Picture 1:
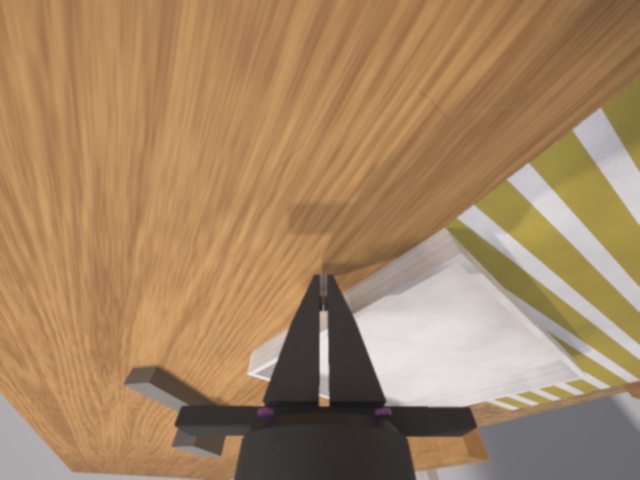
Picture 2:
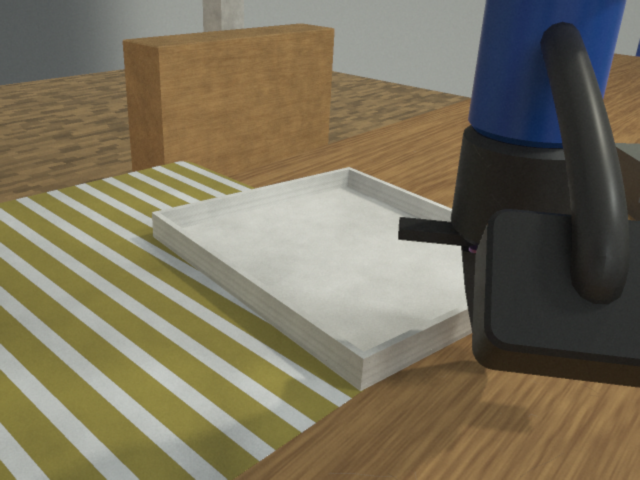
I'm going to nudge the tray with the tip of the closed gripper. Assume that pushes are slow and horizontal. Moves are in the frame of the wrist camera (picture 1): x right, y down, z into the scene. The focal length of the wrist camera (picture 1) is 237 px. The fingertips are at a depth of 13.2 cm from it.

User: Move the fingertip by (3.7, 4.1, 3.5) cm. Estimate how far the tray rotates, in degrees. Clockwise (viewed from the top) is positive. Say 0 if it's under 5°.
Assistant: 0

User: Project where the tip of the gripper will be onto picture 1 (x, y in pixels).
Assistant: (374, 331)

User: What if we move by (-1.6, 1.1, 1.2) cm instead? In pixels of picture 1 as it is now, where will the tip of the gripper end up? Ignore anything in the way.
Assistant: (296, 297)

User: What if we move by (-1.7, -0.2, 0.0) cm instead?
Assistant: (293, 279)
